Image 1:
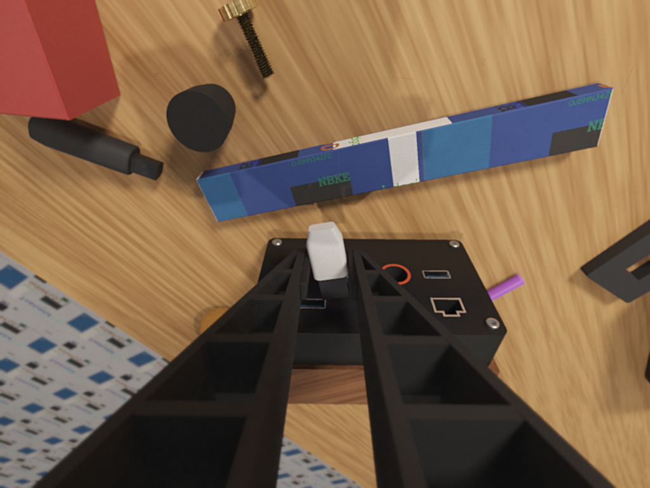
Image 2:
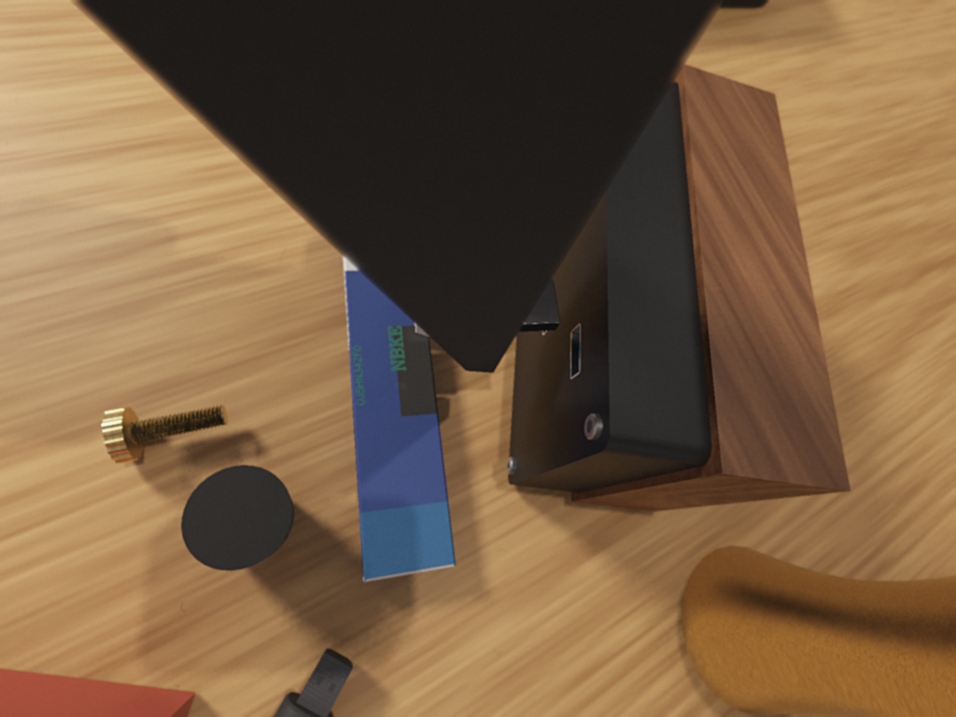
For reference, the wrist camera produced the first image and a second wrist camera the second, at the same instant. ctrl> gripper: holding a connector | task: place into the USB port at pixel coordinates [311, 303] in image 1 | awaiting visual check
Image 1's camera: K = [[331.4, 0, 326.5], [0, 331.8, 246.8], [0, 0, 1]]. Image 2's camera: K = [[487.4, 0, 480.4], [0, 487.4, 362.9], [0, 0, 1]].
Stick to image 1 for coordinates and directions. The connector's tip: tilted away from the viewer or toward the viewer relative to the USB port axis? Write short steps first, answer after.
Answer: Tip at (336, 295)
30 mm back along its center line: (323, 236)
If it were straight, that would be at (337, 240)
The difference has a component of 5.9 px away from the viewer
At about 1.51 px/mm, that's 5.9 / 1.51 = 3.9 mm
Its tail end leans asin(3.9 / 30) = 7° that way, so its tip points toward the viewer
Answer: toward

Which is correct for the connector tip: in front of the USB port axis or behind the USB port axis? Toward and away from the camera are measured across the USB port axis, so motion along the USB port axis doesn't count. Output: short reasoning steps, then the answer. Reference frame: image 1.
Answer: Image 1: tip at (336, 295), USB port at (311, 303)
Image 2: tip at (554, 304), USB port at (575, 351)
Let g be the gap along the axis, d the offset away from image 1's camera, and s the offset to the right in image 1
s ≈ 11.1 mm
In image 1 it looks 3.0 mm out along the axis: 0.68 g + 0.73 d - 0.04 s = 3.0
In image 2 it looks 7.1 mm out along the axis: 0.93 g + 0.34 d + 0.17 s = 7.1
Solving: g = 5.9 mm, d = -0.8 mm
Answer: in front

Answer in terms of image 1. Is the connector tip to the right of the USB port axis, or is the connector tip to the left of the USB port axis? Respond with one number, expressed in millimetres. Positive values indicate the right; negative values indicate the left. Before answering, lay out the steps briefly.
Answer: Tip at (336, 295), USB port at (311, 303)
Gap along the axis ≈ 6.0 mm
Pushed straight in, it lands at (335, 304)
Its miss has a component of 24.5 px to the right
Scale that way ≈ 2.21 px/mm
Offset = 24.5 / 2.21 = 11.1 mm
Answer: 11.1

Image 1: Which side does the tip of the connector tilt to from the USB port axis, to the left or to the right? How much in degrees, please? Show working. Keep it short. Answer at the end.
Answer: Tip at (336, 295)
30 mm back along its center line: (323, 236)
If it were straight, that would be at (337, 240)
The difference has a component of 14.0 px to the left
At about 2.57 px/mm, that's 14.0 / 2.57 = 5.4 mm
Its tail end leans asin(5.4 / 30) = 10° that way, so its tip points to the right
Answer: right, 10°
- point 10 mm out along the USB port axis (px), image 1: (310, 287)
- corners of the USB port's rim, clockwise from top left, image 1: (298, 299), (324, 299), (324, 307), (297, 307)
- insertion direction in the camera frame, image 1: [0.00, 0.79, 0.61]
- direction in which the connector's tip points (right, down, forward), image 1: [0.18, 0.85, 0.49]
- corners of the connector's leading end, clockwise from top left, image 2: (553, 278), (561, 323), (556, 330), (548, 287)
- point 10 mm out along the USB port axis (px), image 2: (536, 344)
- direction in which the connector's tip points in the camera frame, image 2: [0.99, -0.05, 0.15]
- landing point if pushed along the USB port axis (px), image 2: (577, 309)
